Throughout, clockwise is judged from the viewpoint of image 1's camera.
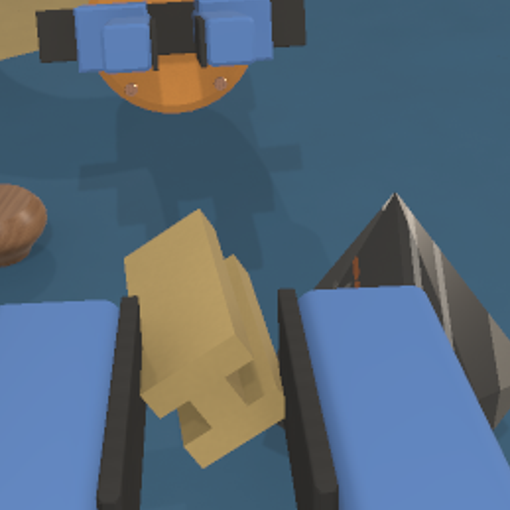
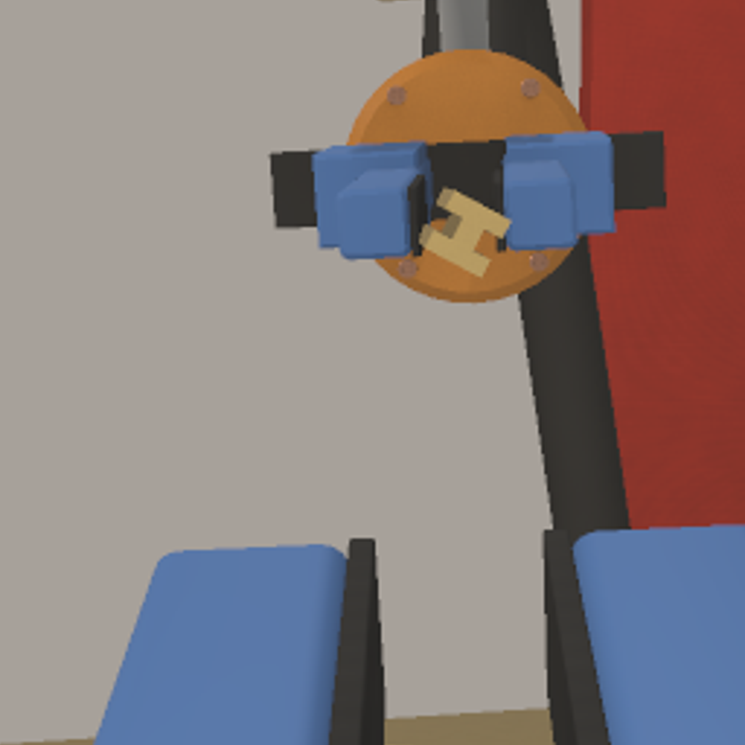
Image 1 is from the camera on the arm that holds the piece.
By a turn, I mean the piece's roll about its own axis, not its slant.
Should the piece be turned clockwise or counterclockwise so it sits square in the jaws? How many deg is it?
Clockwise, 31°
